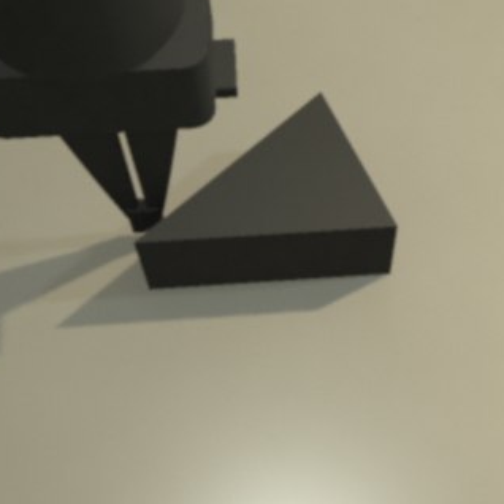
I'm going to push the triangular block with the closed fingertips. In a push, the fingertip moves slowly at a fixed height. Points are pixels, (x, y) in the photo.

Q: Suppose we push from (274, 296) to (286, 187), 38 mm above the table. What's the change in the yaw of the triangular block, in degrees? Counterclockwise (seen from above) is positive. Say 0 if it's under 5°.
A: 0
